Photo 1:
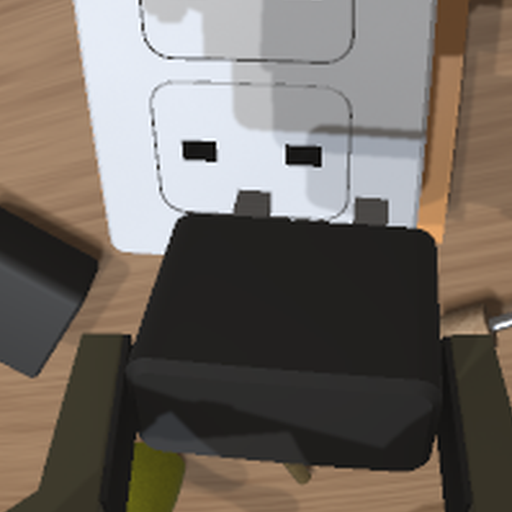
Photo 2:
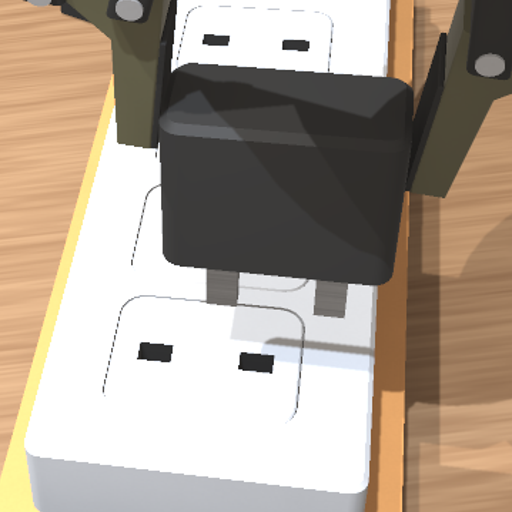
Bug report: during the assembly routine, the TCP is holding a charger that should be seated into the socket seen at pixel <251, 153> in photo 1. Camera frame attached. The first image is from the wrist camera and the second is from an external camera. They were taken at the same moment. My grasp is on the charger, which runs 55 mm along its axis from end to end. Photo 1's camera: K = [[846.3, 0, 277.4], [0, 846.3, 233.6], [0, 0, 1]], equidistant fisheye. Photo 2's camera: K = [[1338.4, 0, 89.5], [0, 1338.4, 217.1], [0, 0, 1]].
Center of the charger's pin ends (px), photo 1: (313, 201)
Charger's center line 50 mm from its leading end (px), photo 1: (283, 402)
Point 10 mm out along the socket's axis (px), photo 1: (244, 180)
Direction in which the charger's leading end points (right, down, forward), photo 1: [0.12, -0.61, 0.78]
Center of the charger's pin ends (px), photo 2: (275, 305)
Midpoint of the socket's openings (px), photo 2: (205, 357)
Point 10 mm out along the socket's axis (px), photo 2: (205, 326)
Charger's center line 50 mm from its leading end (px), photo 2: (285, 119)
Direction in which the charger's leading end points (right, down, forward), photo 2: [0.06, 0.72, 0.69]
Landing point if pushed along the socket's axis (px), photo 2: (272, 360)
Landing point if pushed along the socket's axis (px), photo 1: (320, 151)
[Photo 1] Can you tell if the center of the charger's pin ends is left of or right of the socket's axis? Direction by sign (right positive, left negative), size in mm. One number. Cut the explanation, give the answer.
13.9
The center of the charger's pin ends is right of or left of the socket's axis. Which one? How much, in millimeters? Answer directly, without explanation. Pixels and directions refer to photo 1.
Right, 13.9 mm
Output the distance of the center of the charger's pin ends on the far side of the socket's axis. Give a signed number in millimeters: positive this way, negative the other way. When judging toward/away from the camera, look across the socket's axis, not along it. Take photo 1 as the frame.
-3.7
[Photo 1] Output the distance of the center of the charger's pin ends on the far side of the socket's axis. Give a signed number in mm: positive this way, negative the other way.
-3.7
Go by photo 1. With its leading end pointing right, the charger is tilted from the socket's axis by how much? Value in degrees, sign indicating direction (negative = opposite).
0
